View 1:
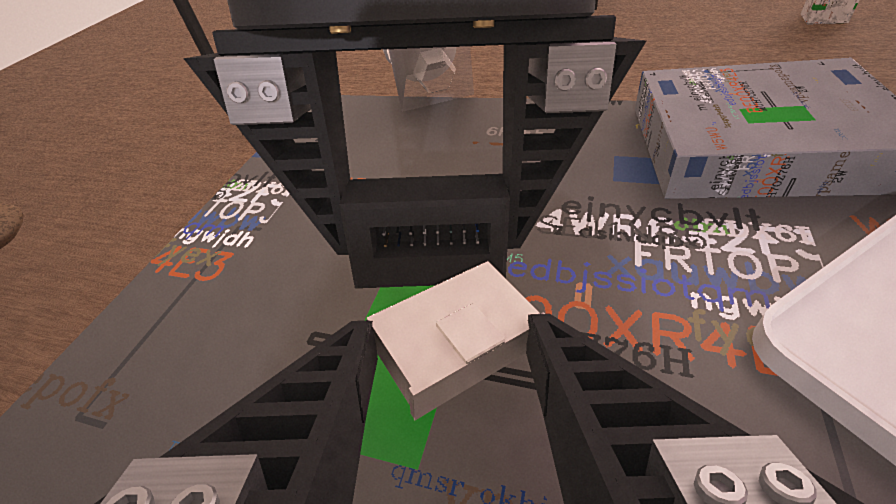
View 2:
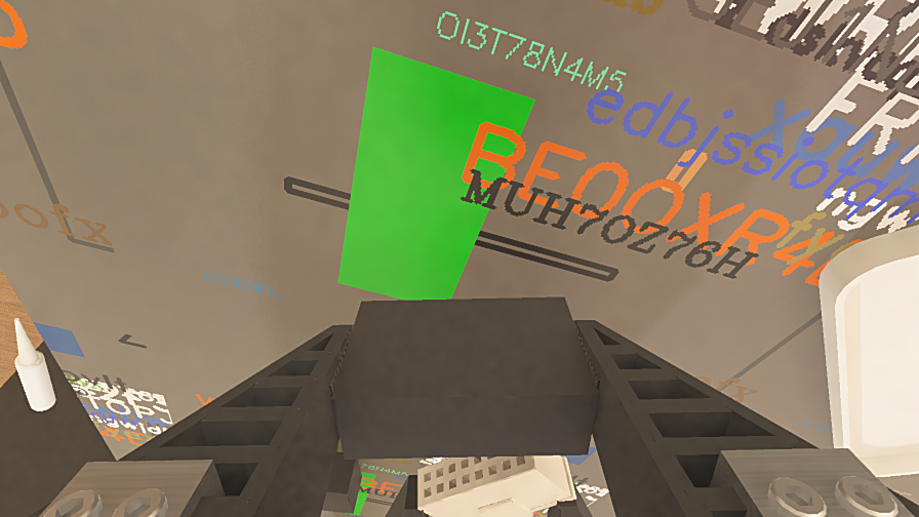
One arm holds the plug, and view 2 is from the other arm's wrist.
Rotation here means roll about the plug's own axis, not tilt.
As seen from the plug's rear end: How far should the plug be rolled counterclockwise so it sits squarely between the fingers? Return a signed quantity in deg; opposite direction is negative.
4
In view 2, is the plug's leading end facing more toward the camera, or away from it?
Toward
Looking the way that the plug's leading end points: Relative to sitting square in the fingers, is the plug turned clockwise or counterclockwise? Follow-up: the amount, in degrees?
4° clockwise
